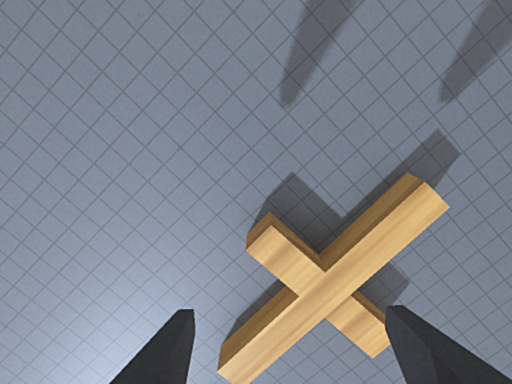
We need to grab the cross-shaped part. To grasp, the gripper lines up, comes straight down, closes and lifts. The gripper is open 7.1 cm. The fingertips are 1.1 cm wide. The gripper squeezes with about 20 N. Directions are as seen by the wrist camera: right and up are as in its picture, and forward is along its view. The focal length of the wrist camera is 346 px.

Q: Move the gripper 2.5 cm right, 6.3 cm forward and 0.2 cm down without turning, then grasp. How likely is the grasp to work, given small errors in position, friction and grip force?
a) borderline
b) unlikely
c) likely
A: c
